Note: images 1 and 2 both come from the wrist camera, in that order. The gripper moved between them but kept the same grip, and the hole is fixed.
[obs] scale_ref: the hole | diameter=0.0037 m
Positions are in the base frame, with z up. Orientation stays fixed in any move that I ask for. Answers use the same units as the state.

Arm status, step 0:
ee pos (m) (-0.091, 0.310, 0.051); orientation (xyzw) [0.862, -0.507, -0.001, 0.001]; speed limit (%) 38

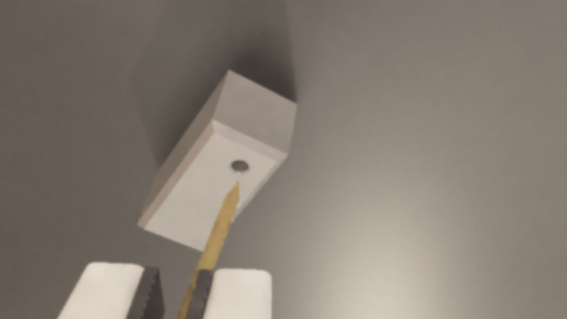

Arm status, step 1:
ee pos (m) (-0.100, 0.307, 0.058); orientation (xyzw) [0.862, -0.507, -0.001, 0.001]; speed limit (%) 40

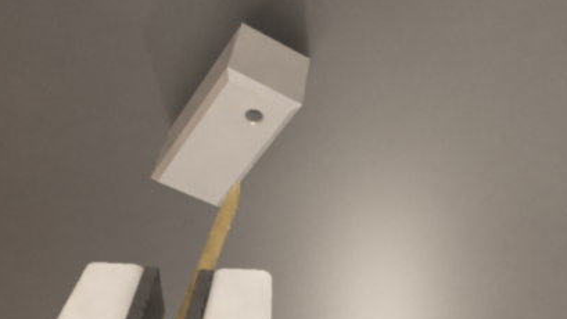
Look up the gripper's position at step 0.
(-0.091, 0.310, 0.051)
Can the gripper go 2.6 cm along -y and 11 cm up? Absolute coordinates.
(-0.100, 0.281, 0.168)
